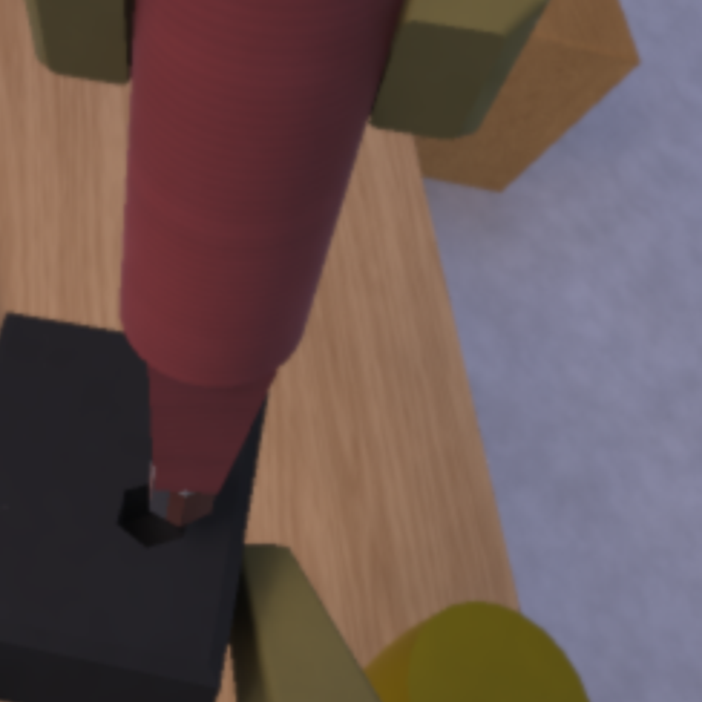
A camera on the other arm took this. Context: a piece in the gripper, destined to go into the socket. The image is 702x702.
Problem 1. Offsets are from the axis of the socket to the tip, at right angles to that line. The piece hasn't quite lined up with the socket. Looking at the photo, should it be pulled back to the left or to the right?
It should be pulled back to the left.
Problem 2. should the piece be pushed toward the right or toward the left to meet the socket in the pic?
toward the left
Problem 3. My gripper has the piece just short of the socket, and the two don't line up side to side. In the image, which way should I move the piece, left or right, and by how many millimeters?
Left, 1.8 mm
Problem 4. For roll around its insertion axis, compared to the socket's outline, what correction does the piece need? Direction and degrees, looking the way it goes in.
Clockwise 10°
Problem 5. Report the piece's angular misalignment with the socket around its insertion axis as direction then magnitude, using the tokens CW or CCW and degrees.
CCW 10
